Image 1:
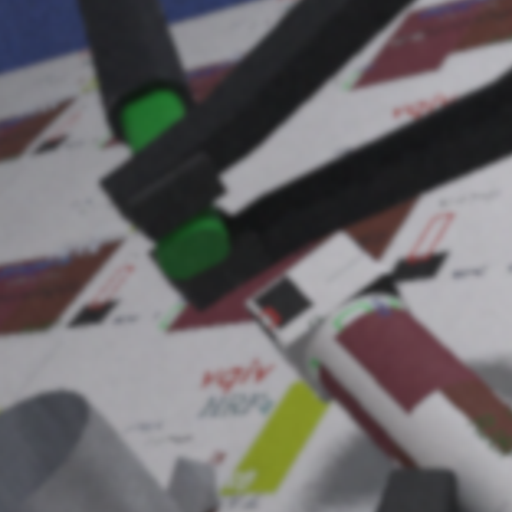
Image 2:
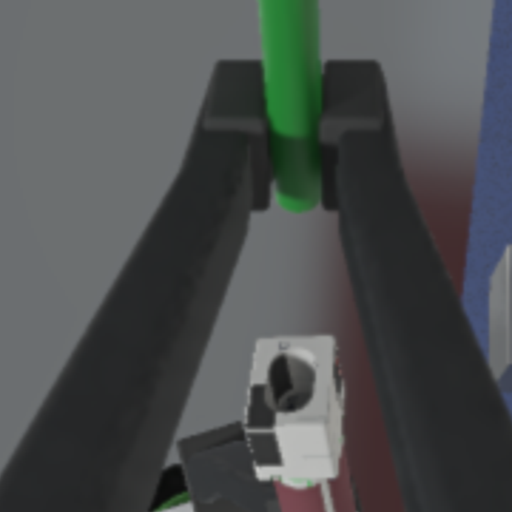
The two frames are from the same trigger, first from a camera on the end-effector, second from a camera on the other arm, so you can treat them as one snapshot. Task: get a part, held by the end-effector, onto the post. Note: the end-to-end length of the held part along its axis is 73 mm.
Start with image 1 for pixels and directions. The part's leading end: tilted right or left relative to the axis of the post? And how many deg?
14.5° left

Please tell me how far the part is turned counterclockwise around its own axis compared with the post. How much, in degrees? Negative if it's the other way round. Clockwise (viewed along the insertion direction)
2.4

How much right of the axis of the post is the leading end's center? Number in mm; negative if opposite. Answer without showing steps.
16.4

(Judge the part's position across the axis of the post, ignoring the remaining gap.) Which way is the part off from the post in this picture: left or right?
right

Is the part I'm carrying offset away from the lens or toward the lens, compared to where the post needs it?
It's offset toward the lens.

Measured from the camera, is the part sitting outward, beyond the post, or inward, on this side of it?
Inward

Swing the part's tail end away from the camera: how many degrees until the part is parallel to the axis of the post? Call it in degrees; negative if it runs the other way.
-3.7
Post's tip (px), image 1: (193, 253)
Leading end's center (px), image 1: (313, 296)
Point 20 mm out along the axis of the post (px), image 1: (210, 309)
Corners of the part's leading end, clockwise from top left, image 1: (242, 303), (342, 228), (379, 290), (285, 362)
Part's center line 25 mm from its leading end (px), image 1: (390, 373)
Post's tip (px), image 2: (299, 178)
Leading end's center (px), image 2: (290, 379)
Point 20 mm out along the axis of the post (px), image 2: (303, 247)
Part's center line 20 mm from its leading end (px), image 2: (306, 450)
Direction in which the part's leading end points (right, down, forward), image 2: [-0.11, -0.79, -0.60]
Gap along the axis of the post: 34.9 mm
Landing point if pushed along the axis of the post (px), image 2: (281, 273)
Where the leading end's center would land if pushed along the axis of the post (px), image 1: (273, 200)
